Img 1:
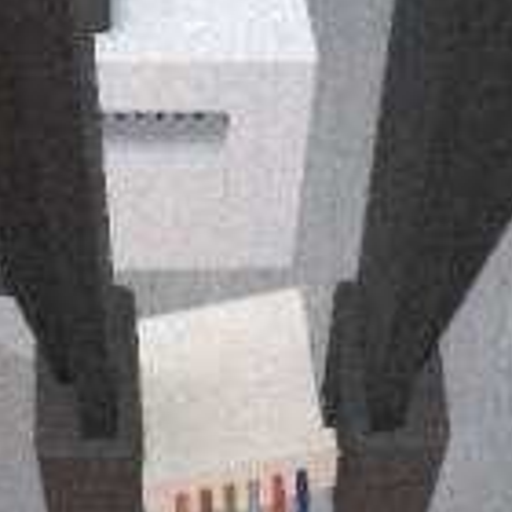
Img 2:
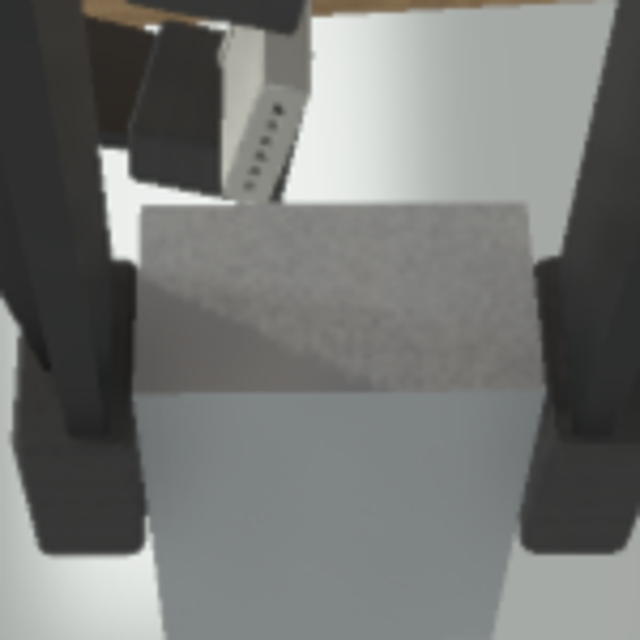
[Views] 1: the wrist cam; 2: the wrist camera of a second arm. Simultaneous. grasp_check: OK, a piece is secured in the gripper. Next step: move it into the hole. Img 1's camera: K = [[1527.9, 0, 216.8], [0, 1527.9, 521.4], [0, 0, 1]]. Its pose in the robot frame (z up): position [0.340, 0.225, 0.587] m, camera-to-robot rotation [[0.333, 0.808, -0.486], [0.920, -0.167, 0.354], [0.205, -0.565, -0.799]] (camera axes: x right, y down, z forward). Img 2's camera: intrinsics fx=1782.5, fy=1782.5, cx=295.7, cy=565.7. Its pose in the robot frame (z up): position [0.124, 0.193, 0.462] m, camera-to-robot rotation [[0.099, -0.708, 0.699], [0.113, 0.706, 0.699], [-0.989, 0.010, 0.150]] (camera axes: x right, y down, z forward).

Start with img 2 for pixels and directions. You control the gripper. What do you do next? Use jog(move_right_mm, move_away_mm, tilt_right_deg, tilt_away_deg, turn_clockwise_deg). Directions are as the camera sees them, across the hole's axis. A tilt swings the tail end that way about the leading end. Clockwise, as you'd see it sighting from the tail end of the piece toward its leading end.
jog(0.1, -4.6, -1, 0, 15)
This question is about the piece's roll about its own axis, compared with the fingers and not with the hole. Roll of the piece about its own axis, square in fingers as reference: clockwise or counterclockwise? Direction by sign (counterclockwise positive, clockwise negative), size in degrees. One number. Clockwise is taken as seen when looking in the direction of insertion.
12
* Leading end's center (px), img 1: (221, 319)
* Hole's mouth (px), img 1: (151, 133)
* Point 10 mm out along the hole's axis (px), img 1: (157, 197)
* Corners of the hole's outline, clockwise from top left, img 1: (72, 112), (230, 111), (227, 153), (73, 154)
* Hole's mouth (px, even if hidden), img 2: (266, 369)
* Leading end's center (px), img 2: (264, 148)
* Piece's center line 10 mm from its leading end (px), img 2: (265, 65)
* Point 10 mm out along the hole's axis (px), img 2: (266, 269)
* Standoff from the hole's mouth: 27.3 mm
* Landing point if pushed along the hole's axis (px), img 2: (265, 403)
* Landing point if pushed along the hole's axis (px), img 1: (196, 131)
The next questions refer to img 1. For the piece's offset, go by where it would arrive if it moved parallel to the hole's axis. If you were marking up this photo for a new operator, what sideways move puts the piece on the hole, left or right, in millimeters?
Left, 4.5 mm
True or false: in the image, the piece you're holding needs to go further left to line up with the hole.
True
